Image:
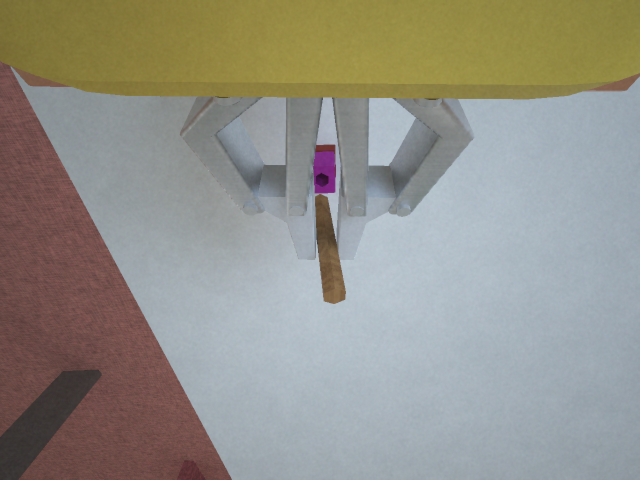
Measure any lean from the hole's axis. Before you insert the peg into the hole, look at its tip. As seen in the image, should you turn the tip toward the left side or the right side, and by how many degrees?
The right side, 6.0 degrees
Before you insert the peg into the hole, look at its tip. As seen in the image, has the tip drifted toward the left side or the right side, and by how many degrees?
The left side, 6.0 degrees
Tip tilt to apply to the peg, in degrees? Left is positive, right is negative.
-6.0°
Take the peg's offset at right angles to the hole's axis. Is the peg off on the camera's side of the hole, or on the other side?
the camera's side
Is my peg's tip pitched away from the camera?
No.
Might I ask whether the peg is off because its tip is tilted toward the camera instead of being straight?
Yes
